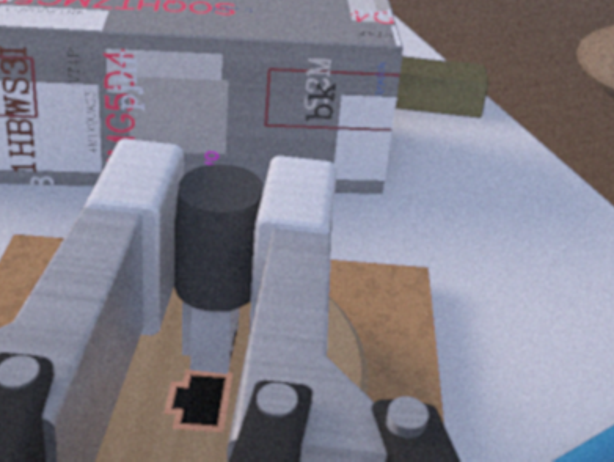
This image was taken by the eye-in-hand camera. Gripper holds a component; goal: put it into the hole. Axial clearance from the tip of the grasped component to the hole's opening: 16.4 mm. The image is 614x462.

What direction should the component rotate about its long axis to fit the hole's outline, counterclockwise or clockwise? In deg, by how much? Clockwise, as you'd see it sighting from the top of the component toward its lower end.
counterclockwise, 2.5°
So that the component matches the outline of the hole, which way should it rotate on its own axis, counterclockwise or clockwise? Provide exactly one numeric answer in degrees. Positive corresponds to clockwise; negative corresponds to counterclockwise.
-2.5
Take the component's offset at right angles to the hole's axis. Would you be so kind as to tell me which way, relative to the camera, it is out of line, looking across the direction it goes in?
Toward the camera
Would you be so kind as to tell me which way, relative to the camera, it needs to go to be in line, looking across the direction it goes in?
Away from the camera
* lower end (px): [215, 348]
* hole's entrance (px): [203, 399]
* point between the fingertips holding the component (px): [225, 212]
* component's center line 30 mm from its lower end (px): [219, 215]
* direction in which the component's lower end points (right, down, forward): [-0.10, 0.88, 0.47]
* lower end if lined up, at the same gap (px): [205, 336]
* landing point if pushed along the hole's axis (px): [212, 412]
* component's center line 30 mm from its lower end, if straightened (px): [219, 215]
